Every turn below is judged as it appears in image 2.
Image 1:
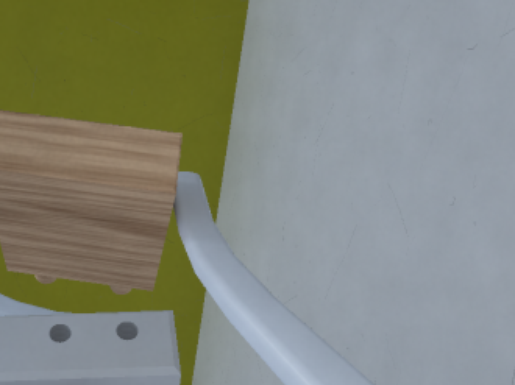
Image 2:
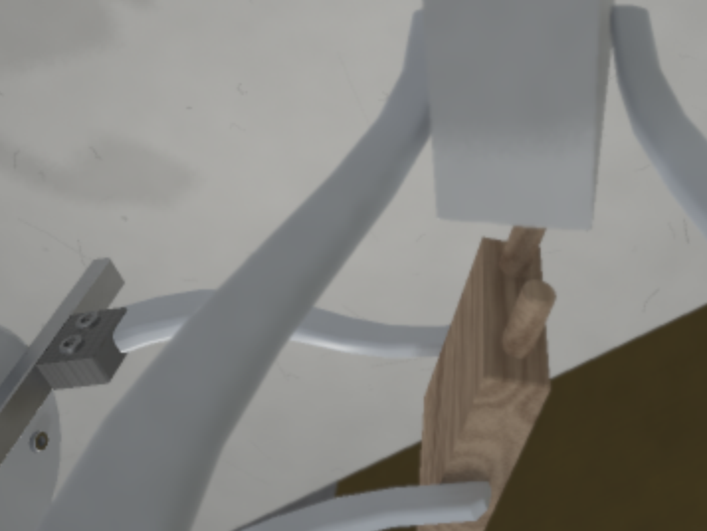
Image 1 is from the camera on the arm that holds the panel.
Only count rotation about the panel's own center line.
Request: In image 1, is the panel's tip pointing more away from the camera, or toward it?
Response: Away
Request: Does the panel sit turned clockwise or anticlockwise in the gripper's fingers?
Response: Anticlockwise
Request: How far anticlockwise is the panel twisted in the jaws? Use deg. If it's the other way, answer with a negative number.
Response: 10
